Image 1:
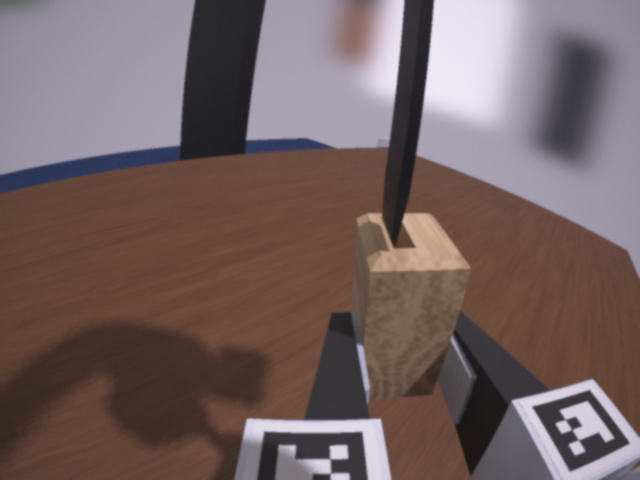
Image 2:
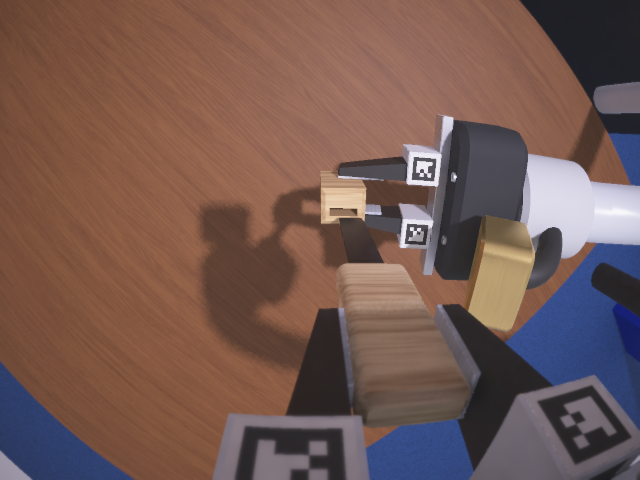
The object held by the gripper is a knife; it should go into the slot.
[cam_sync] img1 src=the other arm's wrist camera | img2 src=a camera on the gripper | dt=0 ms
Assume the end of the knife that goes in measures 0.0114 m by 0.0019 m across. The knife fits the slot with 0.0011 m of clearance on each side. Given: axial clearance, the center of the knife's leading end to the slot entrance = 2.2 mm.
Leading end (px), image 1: [388, 227]
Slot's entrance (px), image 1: [396, 231]
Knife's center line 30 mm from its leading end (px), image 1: [412, 54]
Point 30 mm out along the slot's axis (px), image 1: [407, 68]
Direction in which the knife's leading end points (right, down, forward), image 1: [-0.07, 0.88, 0.47]
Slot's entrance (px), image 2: [343, 212]
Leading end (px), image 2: [350, 218]
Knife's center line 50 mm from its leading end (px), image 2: [365, 261]
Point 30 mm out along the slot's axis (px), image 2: [349, 238]
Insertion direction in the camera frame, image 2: [-0.01, -0.42, 0.91]
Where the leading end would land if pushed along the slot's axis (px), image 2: [349, 216]
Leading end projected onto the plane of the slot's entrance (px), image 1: [387, 238]
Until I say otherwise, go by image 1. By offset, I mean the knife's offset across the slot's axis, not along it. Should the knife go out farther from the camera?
Yes
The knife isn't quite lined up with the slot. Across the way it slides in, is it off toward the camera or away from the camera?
toward
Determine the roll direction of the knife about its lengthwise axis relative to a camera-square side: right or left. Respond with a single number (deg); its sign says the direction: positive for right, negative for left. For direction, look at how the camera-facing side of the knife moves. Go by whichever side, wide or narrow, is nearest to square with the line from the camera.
14
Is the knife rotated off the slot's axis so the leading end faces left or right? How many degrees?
Left, 4 degrees
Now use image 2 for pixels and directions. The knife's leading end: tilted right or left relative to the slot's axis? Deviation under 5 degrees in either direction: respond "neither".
neither
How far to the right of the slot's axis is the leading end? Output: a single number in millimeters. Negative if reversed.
2
